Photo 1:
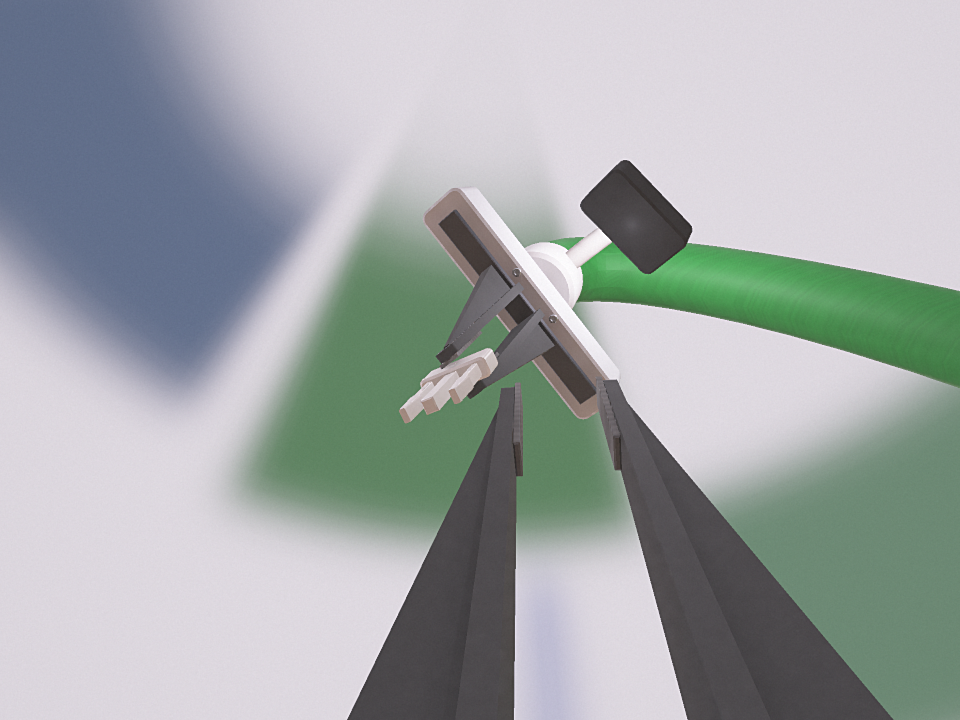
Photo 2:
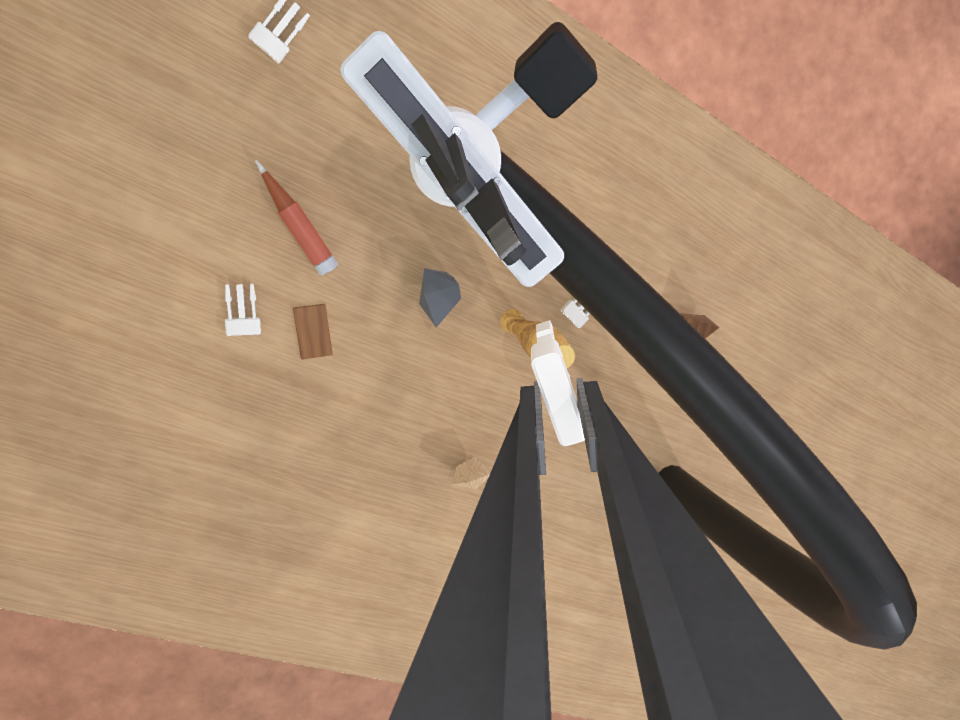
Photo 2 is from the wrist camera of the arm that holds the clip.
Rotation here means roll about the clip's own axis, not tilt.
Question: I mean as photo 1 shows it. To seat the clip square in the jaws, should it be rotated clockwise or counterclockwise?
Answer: Counterclockwise

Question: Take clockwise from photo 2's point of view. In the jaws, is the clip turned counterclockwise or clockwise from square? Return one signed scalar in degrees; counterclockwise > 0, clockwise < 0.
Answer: 14.1
